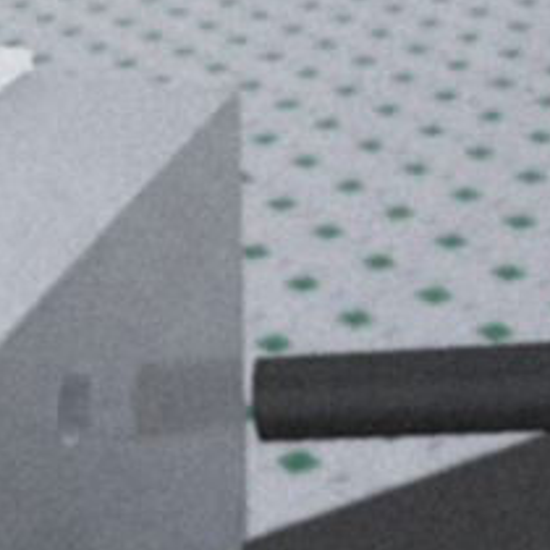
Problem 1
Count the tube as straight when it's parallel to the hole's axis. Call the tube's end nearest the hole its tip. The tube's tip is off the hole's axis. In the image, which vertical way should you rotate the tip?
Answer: Up

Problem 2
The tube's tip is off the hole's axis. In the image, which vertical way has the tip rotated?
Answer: Down

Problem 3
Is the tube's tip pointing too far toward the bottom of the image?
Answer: Yes

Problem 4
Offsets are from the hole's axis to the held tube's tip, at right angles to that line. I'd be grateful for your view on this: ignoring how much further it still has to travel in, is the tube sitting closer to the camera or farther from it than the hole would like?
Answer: closer

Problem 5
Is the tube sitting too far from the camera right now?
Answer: No

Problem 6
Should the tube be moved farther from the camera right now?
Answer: Yes

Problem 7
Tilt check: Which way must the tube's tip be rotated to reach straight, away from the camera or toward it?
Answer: The tip must be rotated 3° away from the camera.

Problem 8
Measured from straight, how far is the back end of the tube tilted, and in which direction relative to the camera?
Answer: 3°, away from the camera

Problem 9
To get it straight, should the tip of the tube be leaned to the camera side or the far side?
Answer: Lean it 3° to the far side.

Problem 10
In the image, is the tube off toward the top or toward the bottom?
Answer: Top

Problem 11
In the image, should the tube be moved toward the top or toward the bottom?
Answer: Bottom
